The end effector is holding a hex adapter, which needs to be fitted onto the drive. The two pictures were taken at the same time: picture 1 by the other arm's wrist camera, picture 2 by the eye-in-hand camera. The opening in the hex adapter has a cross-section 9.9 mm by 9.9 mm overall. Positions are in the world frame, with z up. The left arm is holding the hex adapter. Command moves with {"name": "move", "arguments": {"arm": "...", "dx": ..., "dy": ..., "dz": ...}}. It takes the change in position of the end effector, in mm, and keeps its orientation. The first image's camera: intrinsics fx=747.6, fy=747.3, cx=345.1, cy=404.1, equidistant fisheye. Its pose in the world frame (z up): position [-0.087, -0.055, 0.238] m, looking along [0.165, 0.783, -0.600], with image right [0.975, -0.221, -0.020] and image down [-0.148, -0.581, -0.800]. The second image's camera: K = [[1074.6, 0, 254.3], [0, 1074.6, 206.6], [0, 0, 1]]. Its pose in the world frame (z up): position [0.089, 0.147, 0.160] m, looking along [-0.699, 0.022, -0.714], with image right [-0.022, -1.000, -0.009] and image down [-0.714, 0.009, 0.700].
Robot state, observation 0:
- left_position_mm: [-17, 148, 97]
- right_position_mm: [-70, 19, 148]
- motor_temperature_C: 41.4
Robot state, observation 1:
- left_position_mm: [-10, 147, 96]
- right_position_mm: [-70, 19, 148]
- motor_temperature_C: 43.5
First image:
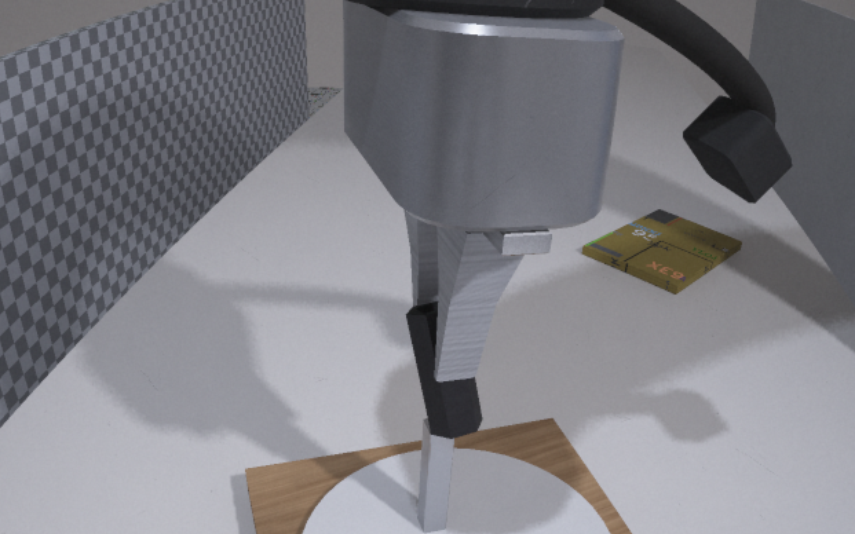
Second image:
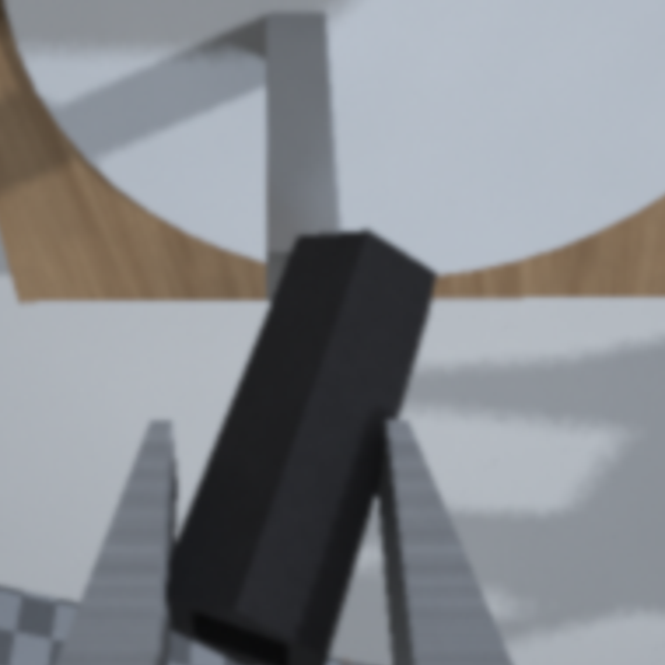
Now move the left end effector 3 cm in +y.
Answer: {"name": "move", "arguments": {"arm": "left", "dx": 0, "dy": 30, "dz": 0}}
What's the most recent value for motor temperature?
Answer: 43.5 C
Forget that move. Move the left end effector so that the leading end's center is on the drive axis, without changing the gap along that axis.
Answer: {"name": "move", "arguments": {"arm": "left", "dx": -4, "dy": 7, "dz": 0}}
